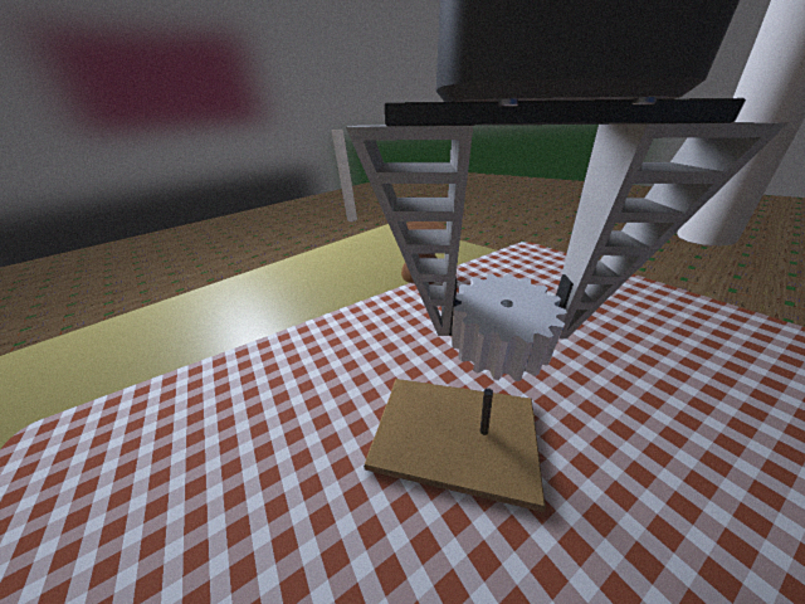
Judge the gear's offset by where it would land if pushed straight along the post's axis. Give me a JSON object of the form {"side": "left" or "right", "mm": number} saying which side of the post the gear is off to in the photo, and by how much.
{"side": "right", "mm": 2.3}
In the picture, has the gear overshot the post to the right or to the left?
It has overshot to the right.
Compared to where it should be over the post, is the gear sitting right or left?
right
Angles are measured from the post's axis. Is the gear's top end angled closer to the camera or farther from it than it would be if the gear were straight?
It's angled closer to the camera.
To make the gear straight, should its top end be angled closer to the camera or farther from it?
It should be angled farther from the camera.
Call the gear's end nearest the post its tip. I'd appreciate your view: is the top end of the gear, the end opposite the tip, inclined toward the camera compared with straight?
Yes
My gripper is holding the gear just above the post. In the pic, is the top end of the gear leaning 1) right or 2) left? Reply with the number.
1
